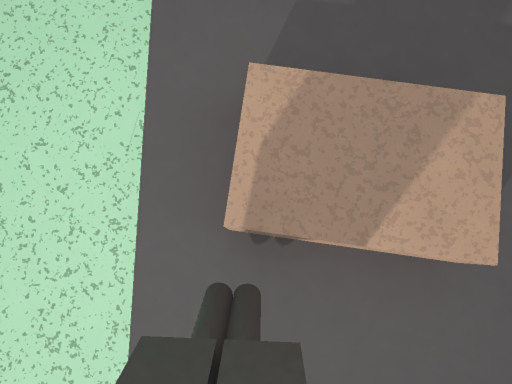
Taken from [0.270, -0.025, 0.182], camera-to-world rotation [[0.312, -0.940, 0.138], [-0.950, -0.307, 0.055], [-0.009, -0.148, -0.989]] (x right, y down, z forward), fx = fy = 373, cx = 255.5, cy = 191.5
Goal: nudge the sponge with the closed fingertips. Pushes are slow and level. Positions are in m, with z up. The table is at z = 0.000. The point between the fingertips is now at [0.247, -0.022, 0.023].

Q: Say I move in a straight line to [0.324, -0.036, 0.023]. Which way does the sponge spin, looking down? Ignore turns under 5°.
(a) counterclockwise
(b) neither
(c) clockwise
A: c
